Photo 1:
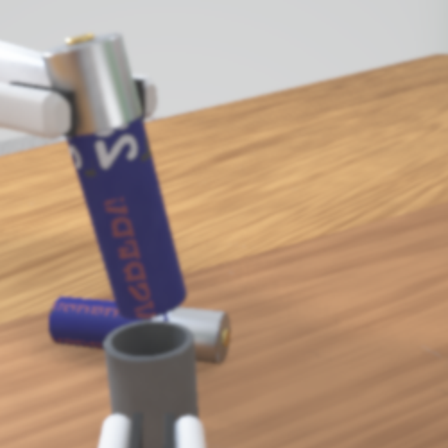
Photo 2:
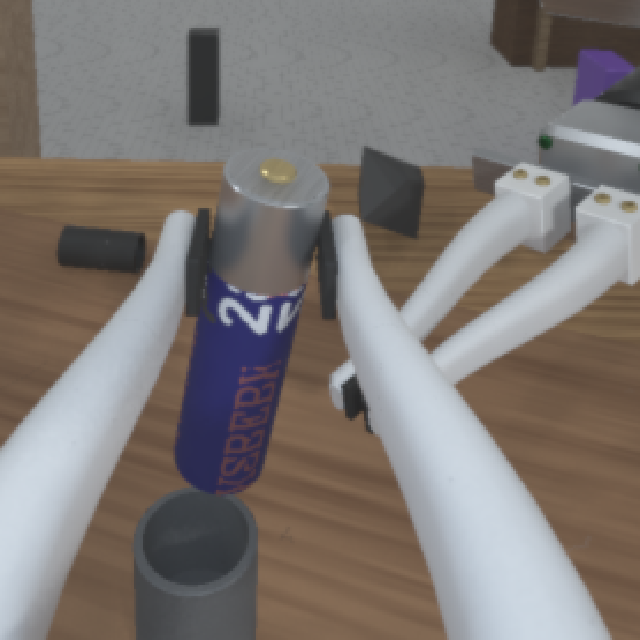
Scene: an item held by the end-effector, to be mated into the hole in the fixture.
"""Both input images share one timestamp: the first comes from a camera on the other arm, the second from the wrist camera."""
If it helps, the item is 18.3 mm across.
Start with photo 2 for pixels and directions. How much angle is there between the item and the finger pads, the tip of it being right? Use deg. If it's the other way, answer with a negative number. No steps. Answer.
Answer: -9
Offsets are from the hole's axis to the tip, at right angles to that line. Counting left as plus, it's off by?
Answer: -4.4 mm
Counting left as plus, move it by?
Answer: 4.4 mm
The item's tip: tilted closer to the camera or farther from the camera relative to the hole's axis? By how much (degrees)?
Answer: 6° farther
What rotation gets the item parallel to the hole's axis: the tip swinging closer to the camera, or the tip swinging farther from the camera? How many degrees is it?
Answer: 6° closer
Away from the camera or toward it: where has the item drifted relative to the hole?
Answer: Away from it
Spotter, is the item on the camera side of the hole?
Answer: No
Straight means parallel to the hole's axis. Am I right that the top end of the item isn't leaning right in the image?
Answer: No
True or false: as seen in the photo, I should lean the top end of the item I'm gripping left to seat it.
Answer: True
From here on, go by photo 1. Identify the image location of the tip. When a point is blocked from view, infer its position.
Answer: (152, 302)
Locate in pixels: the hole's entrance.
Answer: (149, 338)
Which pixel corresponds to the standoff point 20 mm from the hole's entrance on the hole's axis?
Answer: (143, 269)
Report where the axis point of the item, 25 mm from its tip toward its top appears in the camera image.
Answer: (127, 212)
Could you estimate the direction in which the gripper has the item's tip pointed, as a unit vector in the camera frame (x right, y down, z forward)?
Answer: [0.23, 0.89, 0.39]
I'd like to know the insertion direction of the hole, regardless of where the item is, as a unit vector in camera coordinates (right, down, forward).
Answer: [0.06, 0.94, 0.35]
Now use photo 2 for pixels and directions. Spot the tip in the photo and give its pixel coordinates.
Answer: (218, 454)
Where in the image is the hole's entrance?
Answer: (196, 535)
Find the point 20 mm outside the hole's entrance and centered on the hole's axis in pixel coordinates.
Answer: (195, 452)
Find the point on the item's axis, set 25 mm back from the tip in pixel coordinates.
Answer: (239, 357)
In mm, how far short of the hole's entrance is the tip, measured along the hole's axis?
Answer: 13.5 mm
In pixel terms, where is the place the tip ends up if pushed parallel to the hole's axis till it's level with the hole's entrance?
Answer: (218, 508)
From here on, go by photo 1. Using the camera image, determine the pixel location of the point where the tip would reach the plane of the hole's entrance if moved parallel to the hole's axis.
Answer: (156, 350)
